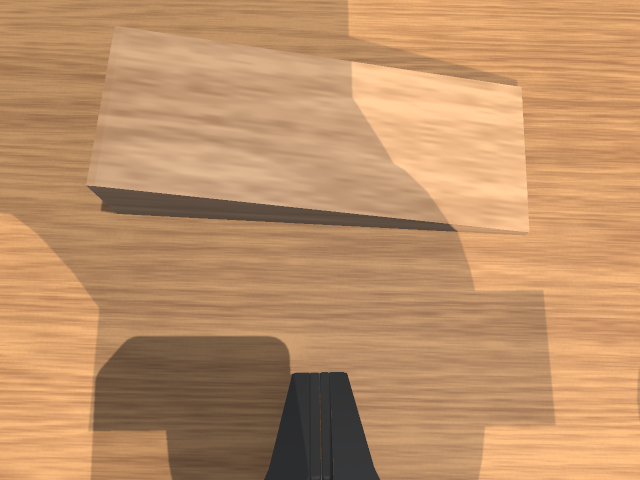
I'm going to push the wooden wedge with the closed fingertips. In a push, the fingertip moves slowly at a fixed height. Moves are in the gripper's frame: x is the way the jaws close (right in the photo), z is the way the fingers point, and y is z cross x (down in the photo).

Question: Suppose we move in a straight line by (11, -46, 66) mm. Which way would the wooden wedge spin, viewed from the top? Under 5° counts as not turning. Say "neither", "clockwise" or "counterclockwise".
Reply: counterclockwise

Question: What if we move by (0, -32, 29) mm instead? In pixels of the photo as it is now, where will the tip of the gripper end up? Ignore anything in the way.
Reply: (318, 208)

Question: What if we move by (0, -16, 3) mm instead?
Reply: (319, 326)
